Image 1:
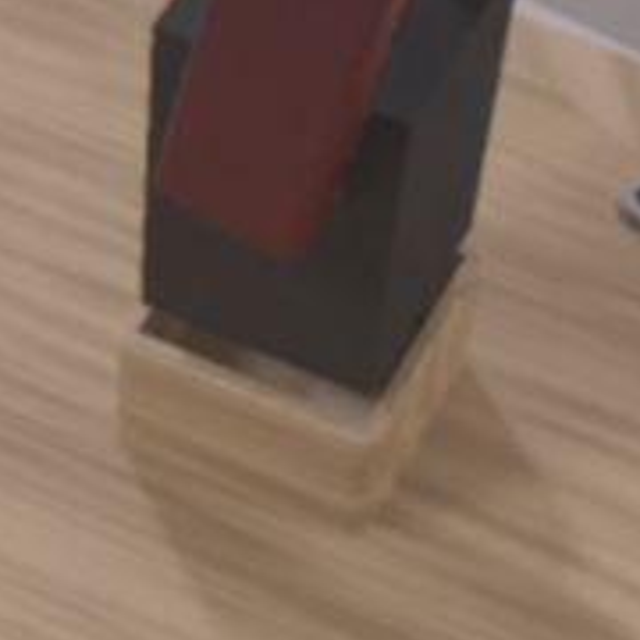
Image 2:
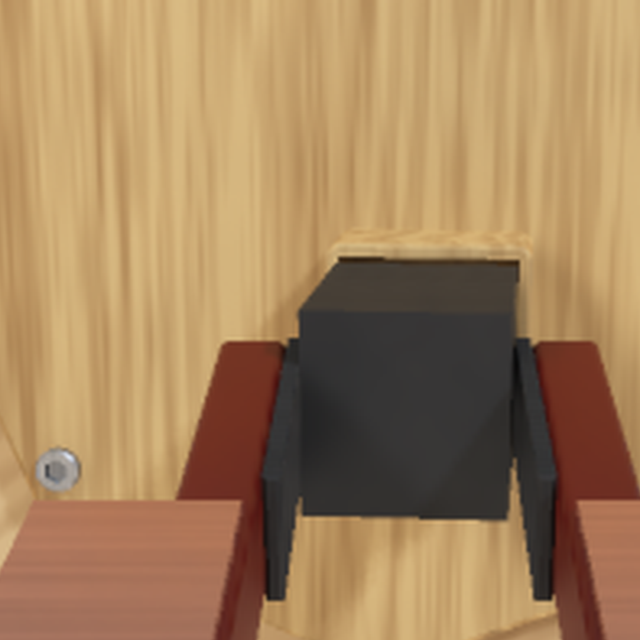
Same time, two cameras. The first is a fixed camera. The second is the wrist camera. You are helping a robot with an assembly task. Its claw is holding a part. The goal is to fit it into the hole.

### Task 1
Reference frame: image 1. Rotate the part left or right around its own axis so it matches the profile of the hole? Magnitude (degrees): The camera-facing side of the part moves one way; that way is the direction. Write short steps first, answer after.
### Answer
Across its leading end, its midline runs from (195, 220) to (421, 310)
Matched to the hole, that would run from (195, 220) to (421, 310)
So it's rolled about 0°
Final answer: 0 degrees
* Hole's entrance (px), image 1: (303, 293)
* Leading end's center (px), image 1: (307, 265)
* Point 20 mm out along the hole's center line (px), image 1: (323, 129)
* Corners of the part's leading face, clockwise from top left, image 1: (250, 140), (472, 227), (369, 398), (139, 303)
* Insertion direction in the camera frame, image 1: [-0.02, 0.55, 0.84]
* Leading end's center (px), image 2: (425, 353)
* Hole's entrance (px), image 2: (427, 347)
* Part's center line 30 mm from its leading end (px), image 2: (405, 412)
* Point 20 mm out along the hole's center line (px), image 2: (416, 382)
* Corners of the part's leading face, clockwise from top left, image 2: (335, 262), (517, 265), (514, 443), (336, 439)
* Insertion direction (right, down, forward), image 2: [0.07, -0.23, 0.97]
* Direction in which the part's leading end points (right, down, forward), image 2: [0.08, -0.23, 0.97]
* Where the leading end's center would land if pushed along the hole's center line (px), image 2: (427, 347)
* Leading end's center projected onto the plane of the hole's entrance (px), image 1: (304, 293)
